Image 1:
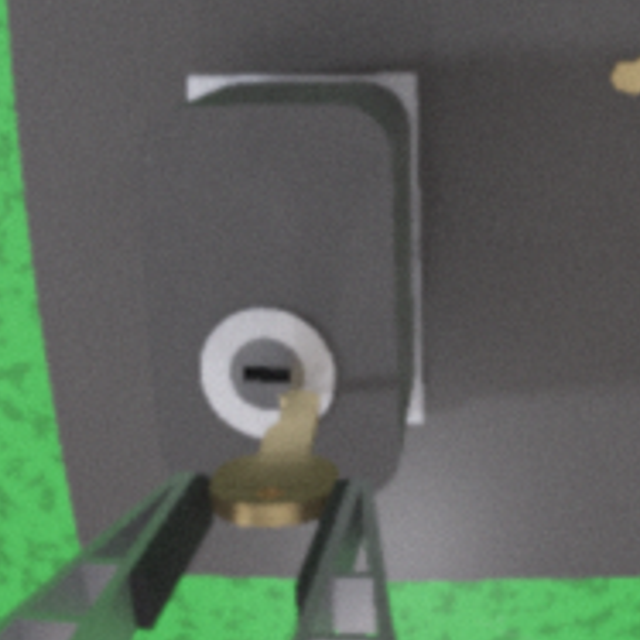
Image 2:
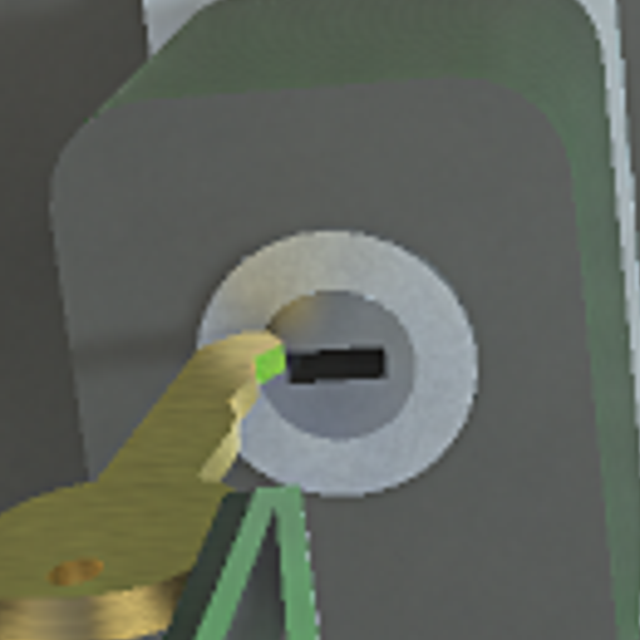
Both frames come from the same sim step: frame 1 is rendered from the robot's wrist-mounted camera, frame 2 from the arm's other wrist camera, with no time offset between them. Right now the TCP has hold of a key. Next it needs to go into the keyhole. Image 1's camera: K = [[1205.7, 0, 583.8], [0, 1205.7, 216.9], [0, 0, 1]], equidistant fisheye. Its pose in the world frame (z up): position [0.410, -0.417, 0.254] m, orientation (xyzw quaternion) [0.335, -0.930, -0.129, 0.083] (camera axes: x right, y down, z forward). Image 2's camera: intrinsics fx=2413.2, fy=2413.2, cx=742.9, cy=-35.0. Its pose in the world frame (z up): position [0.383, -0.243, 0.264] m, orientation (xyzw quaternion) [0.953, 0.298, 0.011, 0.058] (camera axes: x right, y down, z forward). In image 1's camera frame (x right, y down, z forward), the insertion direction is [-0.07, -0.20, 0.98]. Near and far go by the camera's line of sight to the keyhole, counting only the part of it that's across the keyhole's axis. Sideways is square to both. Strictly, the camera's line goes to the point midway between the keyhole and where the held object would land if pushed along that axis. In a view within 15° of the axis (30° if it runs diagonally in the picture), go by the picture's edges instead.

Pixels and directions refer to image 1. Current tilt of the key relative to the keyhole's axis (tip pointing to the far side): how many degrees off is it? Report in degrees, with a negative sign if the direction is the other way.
2.0
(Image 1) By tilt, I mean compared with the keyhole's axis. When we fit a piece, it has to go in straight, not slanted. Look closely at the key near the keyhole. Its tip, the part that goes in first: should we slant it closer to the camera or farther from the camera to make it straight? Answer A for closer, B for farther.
A
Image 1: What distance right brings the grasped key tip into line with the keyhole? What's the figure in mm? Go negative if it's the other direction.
-7.2
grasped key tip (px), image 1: (299, 396)
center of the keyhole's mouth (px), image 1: (266, 374)
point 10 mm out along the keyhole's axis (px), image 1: (256, 392)
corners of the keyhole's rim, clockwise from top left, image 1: (242, 366), (290, 367), (291, 382), (243, 382)
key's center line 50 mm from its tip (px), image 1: (269, 511)
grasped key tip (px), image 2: (257, 346)
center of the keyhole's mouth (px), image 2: (336, 365)
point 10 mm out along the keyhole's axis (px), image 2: (317, 407)
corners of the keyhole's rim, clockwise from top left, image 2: (285, 352), (384, 345), (388, 377), (289, 384)
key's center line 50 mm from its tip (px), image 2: (66, 613)
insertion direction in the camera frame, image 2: [0.01, -0.21, 0.98]
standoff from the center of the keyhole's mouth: 2.5 mm
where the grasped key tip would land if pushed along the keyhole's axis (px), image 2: (263, 336)
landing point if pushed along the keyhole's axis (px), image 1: (301, 391)
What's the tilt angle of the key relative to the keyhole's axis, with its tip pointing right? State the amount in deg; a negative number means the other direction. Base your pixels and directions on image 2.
3.1
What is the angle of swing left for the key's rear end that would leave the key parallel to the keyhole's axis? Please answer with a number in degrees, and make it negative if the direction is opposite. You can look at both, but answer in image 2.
-3.1
